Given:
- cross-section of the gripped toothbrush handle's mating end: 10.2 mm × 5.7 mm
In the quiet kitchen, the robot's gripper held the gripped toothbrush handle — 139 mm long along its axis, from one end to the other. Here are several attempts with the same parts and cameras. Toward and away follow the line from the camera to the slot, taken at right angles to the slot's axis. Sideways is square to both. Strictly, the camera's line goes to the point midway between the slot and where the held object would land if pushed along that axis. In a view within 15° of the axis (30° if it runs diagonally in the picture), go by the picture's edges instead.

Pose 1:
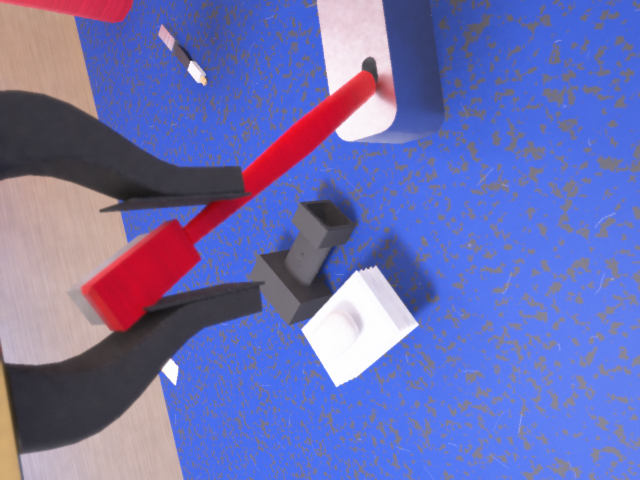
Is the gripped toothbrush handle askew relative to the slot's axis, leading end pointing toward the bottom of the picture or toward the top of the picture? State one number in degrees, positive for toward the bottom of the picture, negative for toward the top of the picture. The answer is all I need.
-21
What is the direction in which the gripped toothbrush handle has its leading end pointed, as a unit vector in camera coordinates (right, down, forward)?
[0.45, -0.55, 0.70]

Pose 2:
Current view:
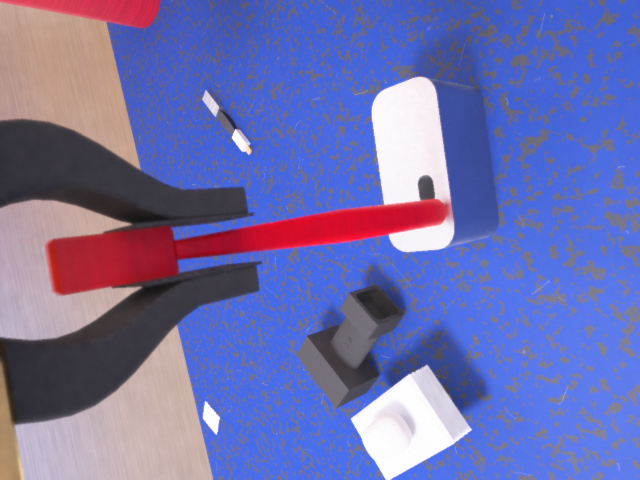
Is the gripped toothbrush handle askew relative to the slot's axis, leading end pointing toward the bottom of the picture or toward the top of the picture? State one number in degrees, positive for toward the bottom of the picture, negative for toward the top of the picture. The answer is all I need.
0
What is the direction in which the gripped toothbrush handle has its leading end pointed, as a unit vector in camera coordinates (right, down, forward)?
[0.72, -0.13, 0.68]

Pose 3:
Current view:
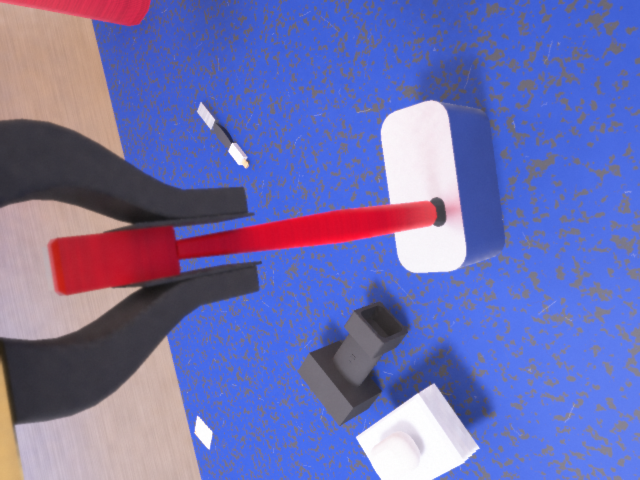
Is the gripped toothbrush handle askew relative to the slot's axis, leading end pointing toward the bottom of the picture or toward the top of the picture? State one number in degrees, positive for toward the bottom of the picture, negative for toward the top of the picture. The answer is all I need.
0
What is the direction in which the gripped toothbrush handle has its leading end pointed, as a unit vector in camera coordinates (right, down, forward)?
[0.69, -0.12, 0.72]

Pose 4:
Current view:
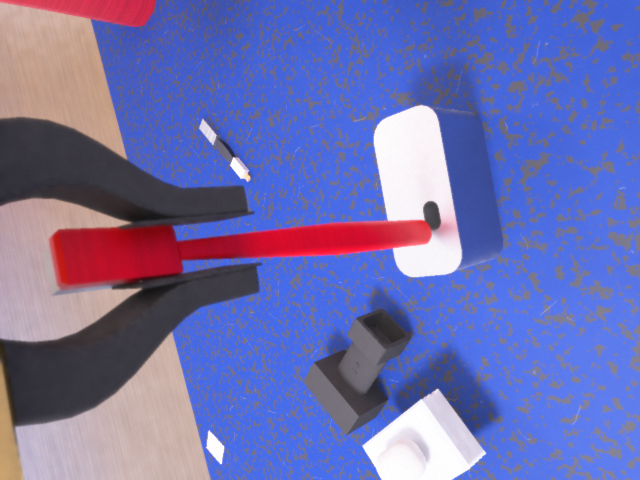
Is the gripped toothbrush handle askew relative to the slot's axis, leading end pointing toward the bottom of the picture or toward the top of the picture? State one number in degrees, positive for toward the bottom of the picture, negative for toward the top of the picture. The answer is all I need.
3
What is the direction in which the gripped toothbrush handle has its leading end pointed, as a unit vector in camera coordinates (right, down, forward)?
[0.67, -0.06, 0.74]

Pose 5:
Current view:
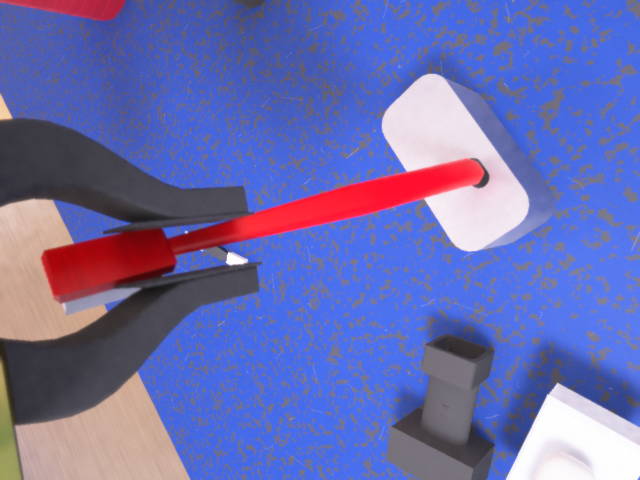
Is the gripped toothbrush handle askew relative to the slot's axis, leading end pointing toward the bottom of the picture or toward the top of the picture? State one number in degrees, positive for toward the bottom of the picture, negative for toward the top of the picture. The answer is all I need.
-14
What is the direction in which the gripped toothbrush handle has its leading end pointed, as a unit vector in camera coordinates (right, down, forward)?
[0.81, -0.25, 0.53]

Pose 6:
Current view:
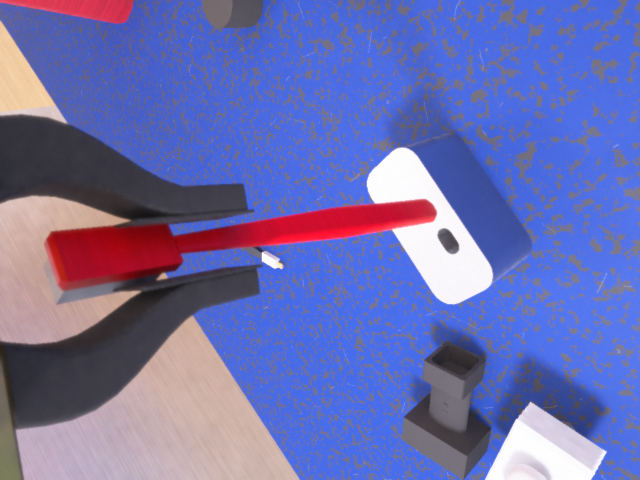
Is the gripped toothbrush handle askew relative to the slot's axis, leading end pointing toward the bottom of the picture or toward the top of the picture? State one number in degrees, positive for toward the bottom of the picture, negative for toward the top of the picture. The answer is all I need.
9
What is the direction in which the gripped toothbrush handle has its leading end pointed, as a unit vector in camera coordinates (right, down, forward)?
[0.69, -0.12, 0.72]

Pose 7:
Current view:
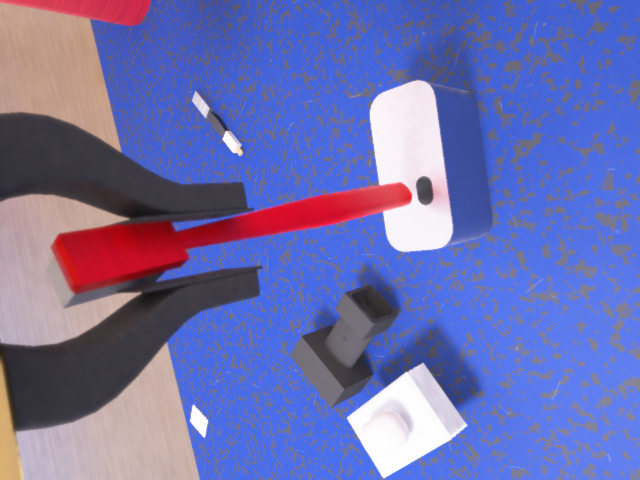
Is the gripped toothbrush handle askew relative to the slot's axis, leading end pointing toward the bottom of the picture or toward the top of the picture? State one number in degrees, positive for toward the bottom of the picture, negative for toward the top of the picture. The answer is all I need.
-3
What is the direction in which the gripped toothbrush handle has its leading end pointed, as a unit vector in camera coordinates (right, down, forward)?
[0.60, -0.18, 0.78]

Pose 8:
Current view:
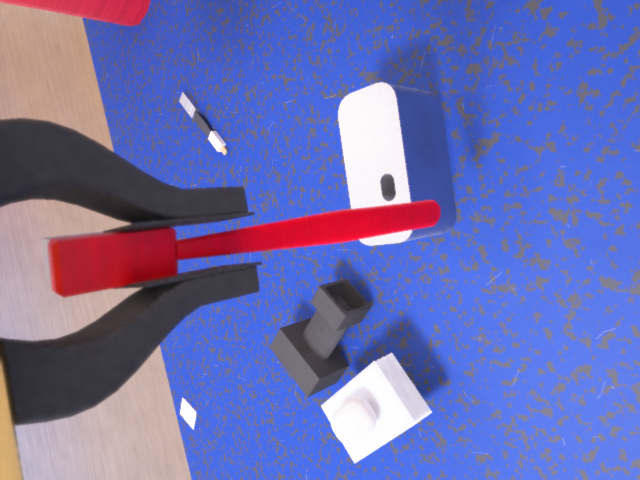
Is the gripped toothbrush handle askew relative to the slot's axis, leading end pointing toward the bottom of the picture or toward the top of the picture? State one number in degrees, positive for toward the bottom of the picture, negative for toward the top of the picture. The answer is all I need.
0
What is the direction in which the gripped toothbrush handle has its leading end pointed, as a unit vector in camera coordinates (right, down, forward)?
[0.70, -0.13, 0.70]
